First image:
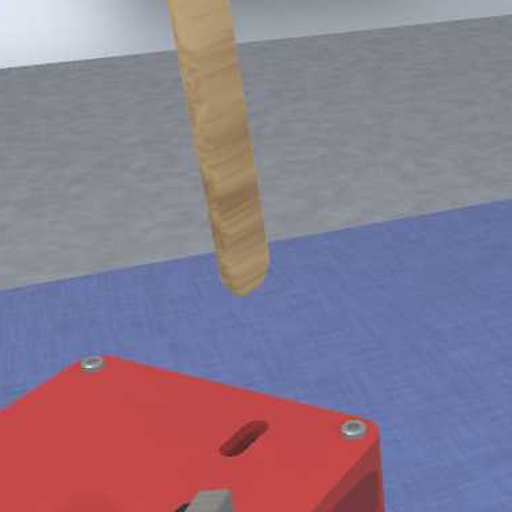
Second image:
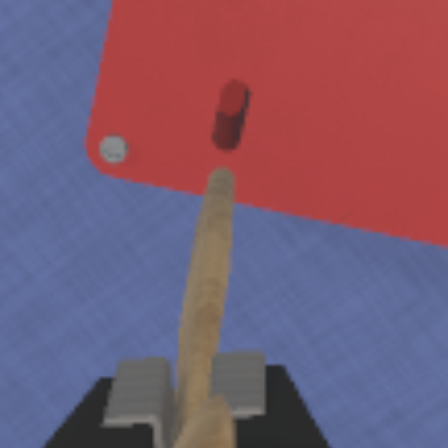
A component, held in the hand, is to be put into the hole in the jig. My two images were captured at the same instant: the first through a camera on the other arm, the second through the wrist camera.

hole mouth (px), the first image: [244, 438]
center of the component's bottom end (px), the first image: [249, 288]
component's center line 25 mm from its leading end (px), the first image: [227, 166]
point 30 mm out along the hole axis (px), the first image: [222, 307]
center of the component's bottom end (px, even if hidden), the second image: [215, 199]
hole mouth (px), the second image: [230, 115]
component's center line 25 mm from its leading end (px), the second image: [211, 234]
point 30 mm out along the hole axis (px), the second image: [227, 150]
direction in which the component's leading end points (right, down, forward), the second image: [0.00, -0.21, 0.98]
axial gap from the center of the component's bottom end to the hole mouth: 30.3 mm
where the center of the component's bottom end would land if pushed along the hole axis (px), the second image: [220, 159]
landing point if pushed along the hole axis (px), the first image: [268, 417]
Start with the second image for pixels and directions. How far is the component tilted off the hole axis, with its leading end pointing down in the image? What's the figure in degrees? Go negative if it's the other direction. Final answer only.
2
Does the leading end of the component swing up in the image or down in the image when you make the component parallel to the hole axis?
up
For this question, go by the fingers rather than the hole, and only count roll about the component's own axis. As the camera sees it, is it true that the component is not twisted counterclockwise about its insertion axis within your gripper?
Yes
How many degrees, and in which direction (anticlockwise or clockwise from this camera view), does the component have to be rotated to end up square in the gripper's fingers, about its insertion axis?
21°, anticlockwise
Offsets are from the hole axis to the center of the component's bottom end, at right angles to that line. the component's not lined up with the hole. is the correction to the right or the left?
to the right
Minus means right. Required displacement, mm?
-1.9 mm
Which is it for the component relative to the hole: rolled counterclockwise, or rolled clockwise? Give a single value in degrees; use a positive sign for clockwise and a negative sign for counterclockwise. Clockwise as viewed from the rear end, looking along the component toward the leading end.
4
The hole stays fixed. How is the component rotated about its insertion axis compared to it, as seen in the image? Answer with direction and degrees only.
clockwise 4 degrees
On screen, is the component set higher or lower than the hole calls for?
lower
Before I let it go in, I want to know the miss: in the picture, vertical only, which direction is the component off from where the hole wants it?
Down
